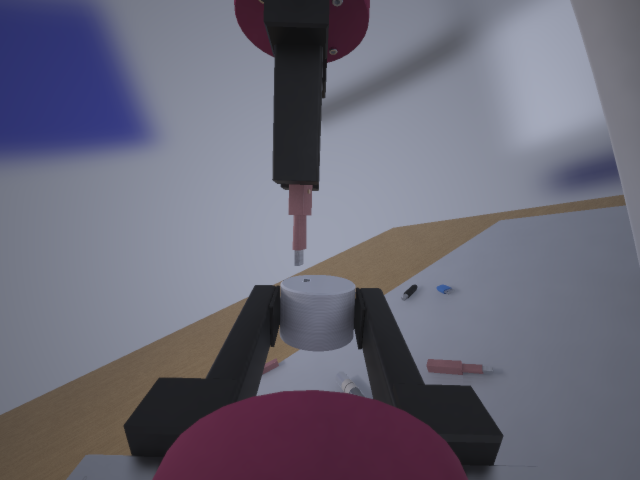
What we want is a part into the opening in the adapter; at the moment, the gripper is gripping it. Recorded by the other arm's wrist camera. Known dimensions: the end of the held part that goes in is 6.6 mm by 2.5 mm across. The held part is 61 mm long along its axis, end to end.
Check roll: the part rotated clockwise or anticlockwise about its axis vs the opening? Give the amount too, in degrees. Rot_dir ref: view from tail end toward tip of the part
Unclear from this view: somewhere between 32 deg clockwise and 8 deg anticlockwise. A closer look or another angle would help.
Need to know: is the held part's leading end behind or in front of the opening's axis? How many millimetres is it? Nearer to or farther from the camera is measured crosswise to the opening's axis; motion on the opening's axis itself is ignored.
Unclear from this view: somewhere between 0 mm and 10 mm behind. A closer look or another angle would help.
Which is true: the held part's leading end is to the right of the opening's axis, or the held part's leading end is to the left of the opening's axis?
left
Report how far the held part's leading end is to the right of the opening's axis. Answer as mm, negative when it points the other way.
-4
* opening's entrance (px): (306, 280)
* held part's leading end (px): (299, 265)
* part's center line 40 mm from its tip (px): (300, 191)
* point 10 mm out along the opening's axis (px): (307, 261)
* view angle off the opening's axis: 76 deg
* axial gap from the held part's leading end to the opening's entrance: 8 mm
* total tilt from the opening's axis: 0 deg
